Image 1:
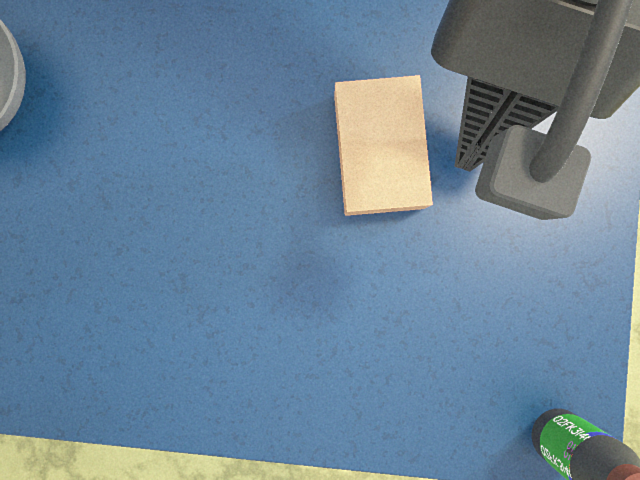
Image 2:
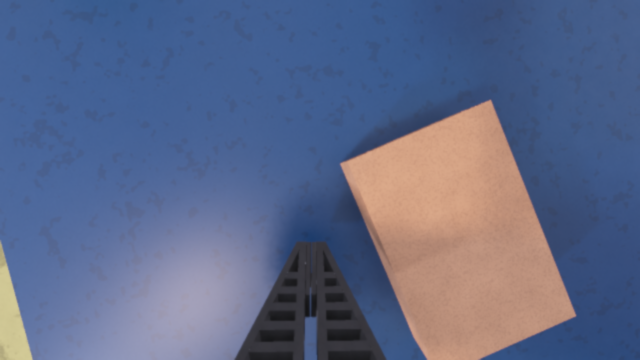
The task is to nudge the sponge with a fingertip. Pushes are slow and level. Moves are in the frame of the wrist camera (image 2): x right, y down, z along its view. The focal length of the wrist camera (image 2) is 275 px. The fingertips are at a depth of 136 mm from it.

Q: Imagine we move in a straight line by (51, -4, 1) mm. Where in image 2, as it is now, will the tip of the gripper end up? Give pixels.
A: (413, 245)

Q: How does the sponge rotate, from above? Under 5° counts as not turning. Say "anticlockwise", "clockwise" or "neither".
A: neither

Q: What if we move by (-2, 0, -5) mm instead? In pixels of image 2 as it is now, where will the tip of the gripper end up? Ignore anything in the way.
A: (306, 256)

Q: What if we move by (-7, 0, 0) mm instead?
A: (296, 253)
